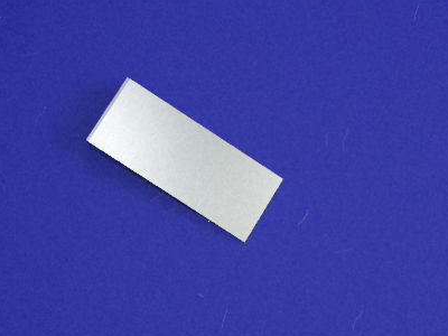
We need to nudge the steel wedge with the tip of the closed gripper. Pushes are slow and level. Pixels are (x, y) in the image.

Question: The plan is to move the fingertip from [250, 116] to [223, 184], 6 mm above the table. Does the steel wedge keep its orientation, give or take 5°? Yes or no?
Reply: No
